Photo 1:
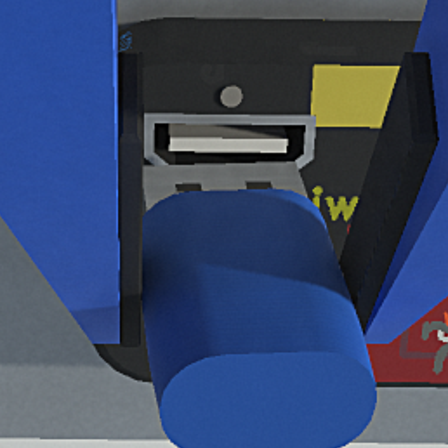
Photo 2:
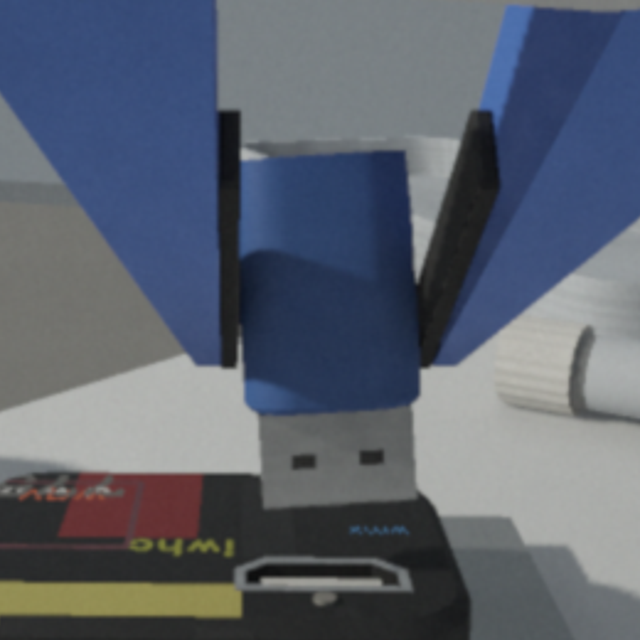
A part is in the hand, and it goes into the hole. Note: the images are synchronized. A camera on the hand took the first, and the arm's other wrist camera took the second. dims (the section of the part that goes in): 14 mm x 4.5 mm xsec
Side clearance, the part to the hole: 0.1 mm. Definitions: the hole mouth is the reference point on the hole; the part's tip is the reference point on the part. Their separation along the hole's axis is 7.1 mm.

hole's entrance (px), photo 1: (228, 148)
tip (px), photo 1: (217, 184)
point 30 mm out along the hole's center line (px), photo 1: (252, 283)
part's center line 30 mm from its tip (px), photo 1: (265, 391)
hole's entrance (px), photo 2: (321, 574)
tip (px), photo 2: (338, 499)
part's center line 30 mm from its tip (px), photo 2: (319, 175)
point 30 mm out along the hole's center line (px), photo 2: (329, 259)
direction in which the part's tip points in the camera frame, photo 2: [0.06, 0.99, 0.09]
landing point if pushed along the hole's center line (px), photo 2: (336, 570)
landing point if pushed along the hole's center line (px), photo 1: (213, 157)
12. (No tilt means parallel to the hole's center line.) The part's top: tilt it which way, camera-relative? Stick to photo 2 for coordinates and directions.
Toward the camera.
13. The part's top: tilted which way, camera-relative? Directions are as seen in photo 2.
Away from the camera.
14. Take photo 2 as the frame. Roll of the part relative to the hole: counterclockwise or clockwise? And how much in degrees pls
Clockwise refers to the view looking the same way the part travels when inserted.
counterclockwise, 1 degree
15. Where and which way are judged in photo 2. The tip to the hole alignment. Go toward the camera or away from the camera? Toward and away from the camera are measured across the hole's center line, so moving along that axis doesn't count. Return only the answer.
toward
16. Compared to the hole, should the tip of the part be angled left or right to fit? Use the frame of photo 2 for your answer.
Left.
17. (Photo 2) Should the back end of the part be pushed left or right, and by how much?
Right, 5°
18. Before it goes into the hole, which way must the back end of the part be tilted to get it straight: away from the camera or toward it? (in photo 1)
The back end must be tilted 10° toward the camera.
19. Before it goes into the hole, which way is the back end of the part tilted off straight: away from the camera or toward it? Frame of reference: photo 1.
The back end is tilted 10° away from the camera.
